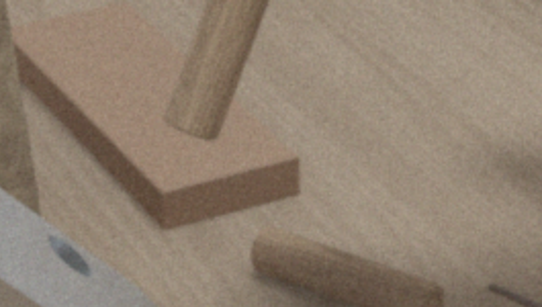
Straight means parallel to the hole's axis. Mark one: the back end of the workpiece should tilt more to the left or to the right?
right
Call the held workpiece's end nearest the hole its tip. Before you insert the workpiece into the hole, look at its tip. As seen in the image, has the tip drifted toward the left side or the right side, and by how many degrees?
The right side, 22 degrees
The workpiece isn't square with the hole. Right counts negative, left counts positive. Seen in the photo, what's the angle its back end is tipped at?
22°
